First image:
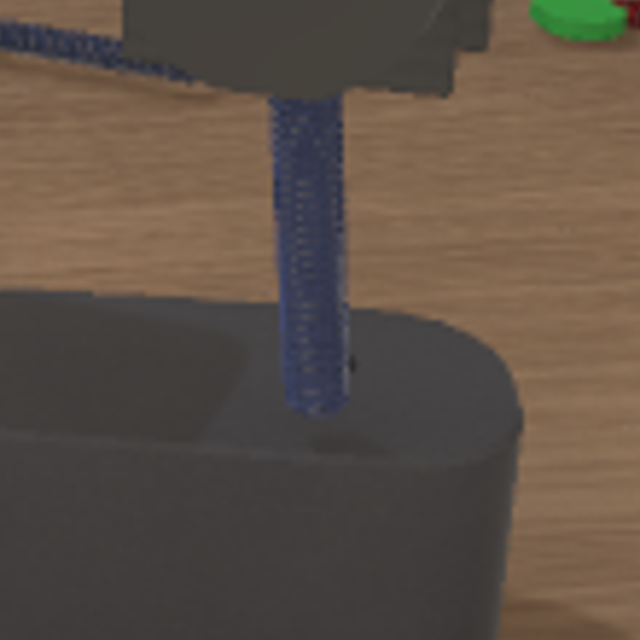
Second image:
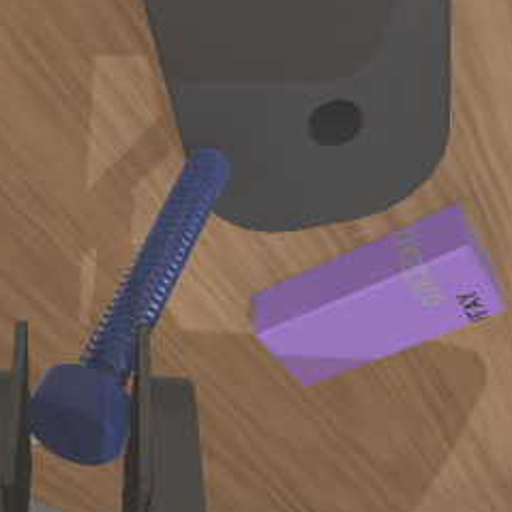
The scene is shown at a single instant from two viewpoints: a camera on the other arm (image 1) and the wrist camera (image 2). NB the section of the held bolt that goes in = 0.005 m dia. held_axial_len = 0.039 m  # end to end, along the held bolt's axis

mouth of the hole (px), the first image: [319, 361]
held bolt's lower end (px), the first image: [316, 396]
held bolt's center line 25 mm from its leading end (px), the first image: [307, 158]
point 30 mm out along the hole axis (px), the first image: [345, 23]
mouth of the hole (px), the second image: [335, 123]
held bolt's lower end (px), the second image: [209, 165]
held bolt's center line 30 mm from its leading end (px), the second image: [107, 364]
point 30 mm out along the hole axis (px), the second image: [372, 335]
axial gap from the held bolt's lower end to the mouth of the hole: 3.7 mm
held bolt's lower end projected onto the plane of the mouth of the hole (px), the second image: [208, 142]
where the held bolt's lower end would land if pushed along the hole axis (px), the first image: [313, 438]
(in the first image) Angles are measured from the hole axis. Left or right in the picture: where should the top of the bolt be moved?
Right
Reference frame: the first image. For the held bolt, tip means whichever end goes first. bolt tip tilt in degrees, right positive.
4
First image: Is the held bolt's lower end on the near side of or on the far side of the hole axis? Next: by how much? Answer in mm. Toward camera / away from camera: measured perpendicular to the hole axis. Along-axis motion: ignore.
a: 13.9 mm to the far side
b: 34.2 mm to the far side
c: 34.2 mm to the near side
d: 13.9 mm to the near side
d
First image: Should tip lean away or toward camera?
toward
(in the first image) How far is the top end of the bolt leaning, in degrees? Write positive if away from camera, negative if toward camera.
-21°
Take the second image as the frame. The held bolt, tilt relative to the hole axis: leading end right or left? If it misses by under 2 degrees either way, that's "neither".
right
